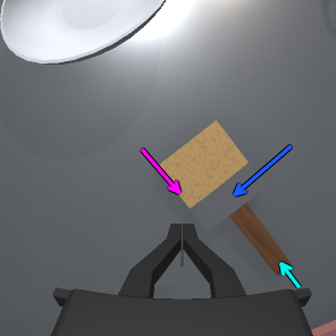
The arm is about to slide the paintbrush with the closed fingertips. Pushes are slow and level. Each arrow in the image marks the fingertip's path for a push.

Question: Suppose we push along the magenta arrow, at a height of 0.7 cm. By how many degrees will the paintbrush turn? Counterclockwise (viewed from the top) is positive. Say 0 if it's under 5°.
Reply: 13
